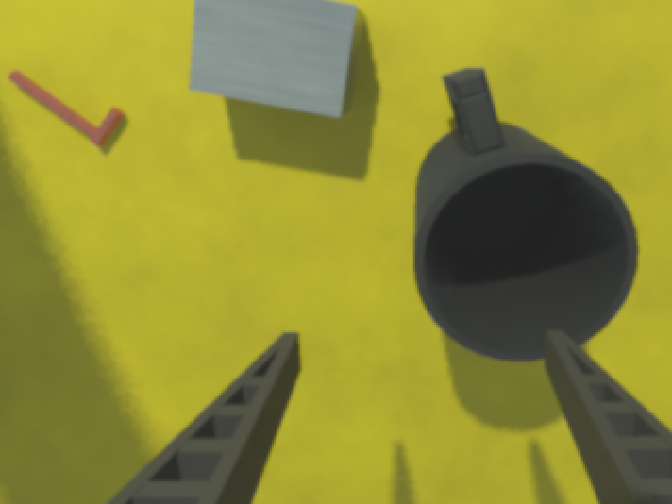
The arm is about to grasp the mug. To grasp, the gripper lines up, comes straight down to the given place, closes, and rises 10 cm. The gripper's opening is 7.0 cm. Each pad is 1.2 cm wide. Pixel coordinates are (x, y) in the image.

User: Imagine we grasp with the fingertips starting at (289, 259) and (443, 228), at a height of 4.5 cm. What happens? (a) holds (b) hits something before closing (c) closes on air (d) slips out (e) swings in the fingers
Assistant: a
